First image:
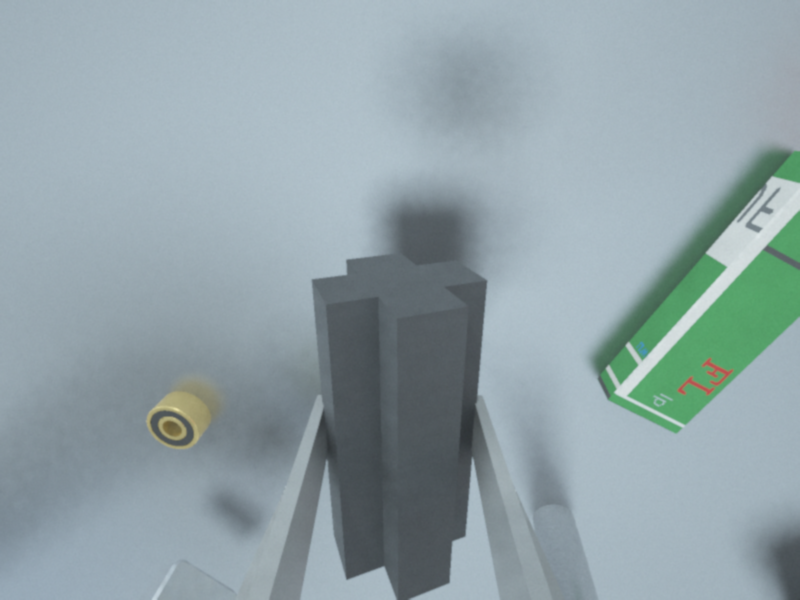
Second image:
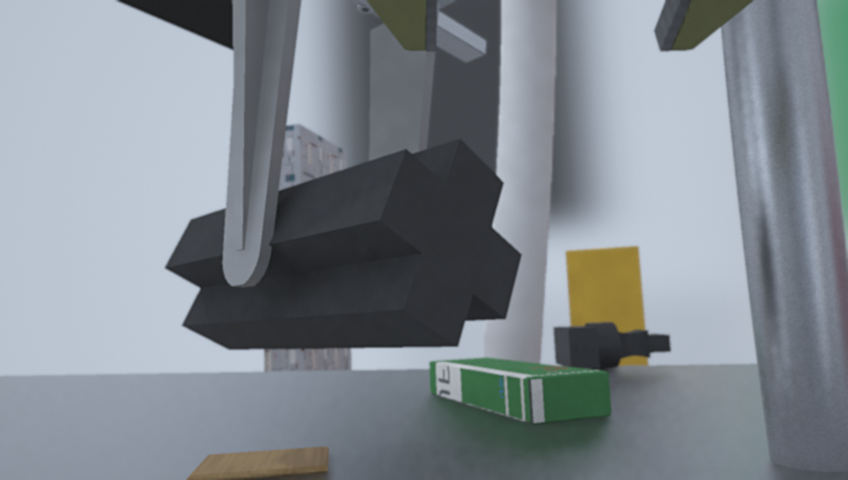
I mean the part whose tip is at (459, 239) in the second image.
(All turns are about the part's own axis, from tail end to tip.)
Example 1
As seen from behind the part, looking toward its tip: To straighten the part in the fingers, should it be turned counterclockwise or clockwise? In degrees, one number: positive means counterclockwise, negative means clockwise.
-21

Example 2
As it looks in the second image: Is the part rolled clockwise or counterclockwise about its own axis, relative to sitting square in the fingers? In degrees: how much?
clockwise, 21 degrees

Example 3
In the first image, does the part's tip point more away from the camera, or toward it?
away
